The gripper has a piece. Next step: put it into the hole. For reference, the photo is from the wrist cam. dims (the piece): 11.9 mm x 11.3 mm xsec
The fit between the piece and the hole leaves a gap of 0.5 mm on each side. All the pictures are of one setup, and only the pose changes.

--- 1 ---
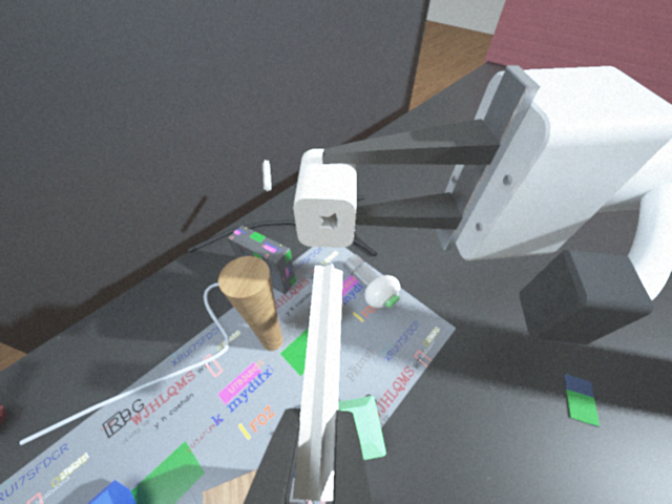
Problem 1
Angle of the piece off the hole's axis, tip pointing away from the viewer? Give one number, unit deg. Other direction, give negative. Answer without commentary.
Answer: 0
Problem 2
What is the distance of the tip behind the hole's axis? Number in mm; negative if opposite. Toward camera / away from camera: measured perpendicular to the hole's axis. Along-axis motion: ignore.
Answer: 0.0
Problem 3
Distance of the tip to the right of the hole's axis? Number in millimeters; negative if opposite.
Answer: 0.0
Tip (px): (327, 271)

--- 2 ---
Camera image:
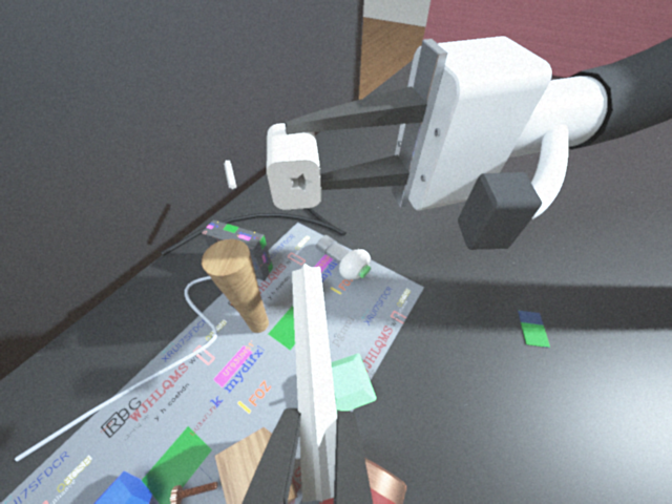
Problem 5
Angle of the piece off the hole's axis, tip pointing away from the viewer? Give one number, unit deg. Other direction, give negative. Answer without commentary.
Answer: 0
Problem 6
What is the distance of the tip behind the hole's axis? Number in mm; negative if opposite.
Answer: -5.6
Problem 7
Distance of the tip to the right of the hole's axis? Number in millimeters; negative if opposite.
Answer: -0.3
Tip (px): (306, 271)
